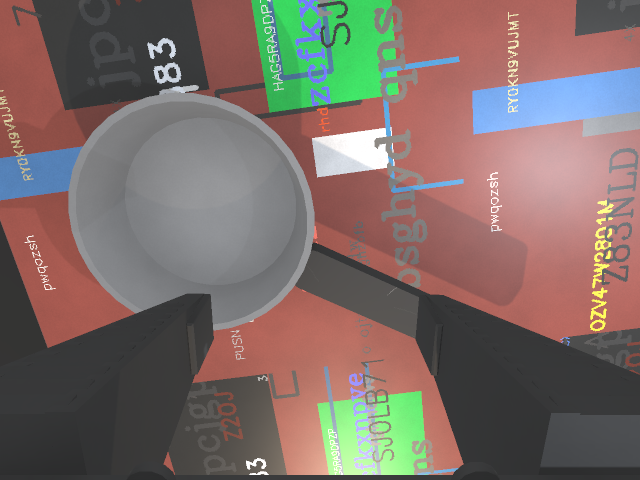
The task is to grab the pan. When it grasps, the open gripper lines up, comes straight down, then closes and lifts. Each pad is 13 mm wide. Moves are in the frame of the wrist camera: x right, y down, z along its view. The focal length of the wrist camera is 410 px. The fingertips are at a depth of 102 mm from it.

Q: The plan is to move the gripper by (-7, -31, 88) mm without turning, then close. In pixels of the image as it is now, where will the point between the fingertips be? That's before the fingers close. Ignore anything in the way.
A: (302, 214)

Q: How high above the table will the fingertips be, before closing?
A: 45 mm

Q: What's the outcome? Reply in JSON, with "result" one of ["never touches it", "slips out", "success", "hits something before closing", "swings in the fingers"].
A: {"result": "never touches it"}
